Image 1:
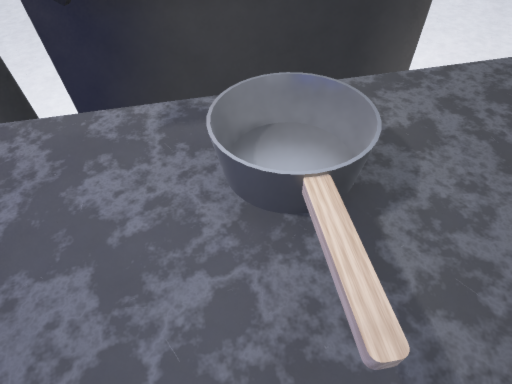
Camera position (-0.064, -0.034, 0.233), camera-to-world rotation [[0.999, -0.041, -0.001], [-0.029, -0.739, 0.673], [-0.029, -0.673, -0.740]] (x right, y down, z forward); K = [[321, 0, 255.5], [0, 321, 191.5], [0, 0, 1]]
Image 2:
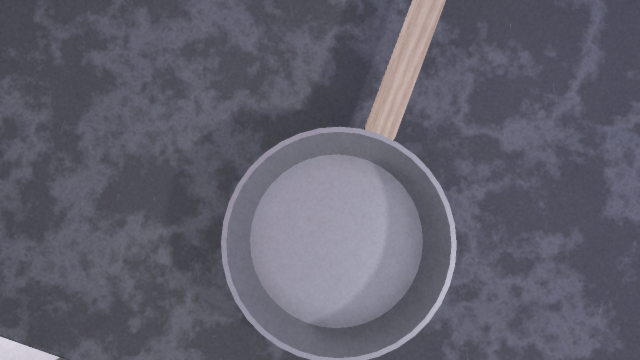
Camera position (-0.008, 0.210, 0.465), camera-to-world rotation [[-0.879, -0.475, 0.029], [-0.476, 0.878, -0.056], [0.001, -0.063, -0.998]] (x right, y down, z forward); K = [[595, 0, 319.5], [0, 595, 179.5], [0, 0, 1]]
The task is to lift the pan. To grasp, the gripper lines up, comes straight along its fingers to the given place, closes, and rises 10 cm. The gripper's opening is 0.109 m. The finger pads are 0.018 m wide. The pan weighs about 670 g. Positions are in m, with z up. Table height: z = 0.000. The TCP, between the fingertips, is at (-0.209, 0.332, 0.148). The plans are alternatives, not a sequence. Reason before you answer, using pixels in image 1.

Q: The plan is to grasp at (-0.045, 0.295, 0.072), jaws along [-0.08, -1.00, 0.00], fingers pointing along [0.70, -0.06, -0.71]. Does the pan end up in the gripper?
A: Open fingertips: (268, 91) and (270, 42)
Their height above the table: 0.072 m
Way in: clear.
Between the pads: nothing. They close 0.008 m to the side of it.
Answer: No.

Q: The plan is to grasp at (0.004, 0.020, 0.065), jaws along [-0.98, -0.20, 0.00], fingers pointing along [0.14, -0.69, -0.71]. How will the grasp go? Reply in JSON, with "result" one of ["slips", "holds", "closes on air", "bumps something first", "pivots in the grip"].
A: Open fingertips: (294, 358) and (493, 305)
Their height above the table: 0.065 m
Way in: clear.
Between the pads: nothing. They close 0.004 m short of it.
Answer: {"result": "closes on air"}
